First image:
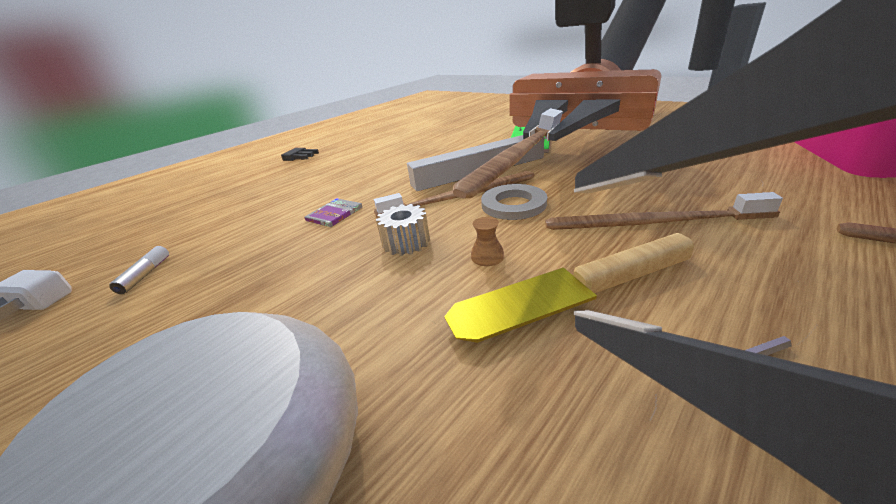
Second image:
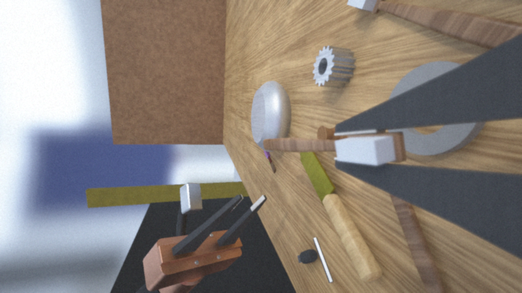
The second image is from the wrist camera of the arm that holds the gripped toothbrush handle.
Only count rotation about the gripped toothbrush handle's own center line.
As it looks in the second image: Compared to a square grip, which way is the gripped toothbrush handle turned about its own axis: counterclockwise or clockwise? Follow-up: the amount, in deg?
counterclockwise, 11°
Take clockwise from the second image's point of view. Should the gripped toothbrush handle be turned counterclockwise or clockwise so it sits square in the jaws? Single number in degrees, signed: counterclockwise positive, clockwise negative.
-11
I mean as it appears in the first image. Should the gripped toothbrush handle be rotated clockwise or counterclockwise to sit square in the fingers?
counterclockwise
